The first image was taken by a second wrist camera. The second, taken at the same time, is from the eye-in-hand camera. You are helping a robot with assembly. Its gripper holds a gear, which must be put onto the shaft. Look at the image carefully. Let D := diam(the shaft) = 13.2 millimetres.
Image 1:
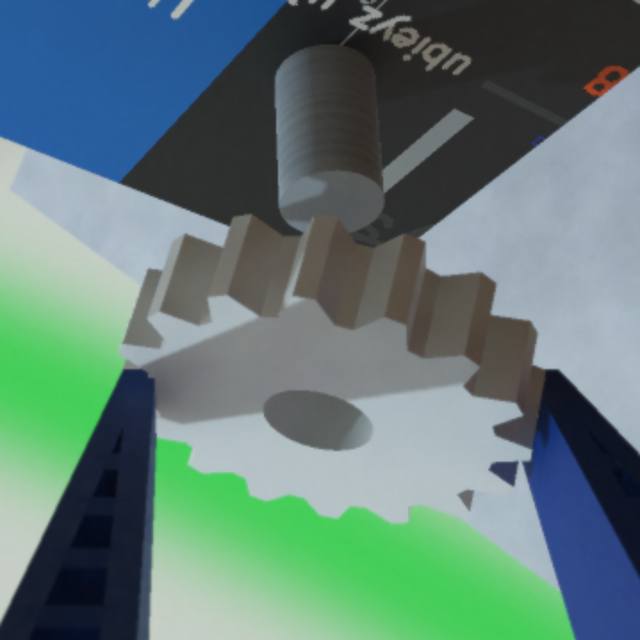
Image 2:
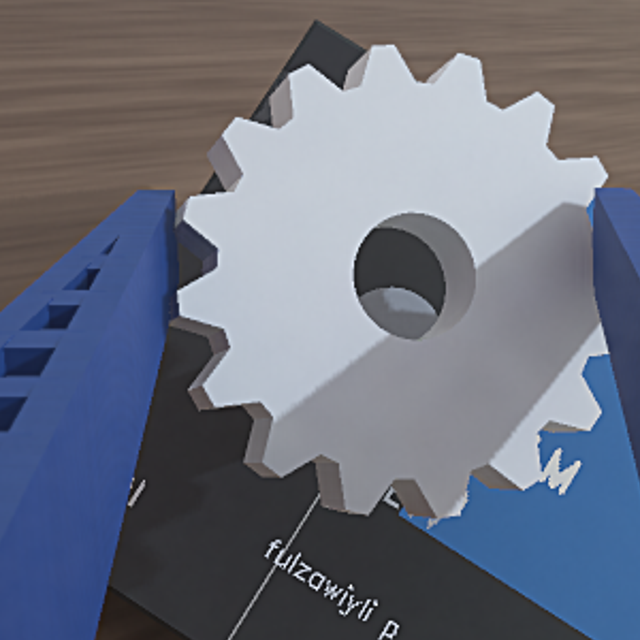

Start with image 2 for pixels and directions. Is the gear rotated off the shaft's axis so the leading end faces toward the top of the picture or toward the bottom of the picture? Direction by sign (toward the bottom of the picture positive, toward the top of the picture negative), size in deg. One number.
0
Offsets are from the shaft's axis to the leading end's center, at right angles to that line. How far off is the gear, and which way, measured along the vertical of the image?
4.7 mm toward the top
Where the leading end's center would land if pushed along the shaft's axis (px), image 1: (330, 227)
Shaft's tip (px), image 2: (390, 340)
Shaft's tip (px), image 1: (331, 204)
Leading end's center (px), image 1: (337, 345)
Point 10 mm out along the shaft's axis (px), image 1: (335, 269)
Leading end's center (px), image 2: (388, 286)
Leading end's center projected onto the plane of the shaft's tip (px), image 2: (388, 302)
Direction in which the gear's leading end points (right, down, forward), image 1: [0.26, -0.85, 0.46]
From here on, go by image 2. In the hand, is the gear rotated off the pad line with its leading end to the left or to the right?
Left
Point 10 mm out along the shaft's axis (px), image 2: (390, 334)
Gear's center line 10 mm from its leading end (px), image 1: (319, 413)
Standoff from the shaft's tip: 0.0179 m
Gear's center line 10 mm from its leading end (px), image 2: (412, 276)
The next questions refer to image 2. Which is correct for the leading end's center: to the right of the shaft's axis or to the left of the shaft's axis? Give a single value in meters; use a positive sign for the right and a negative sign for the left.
-0.0003
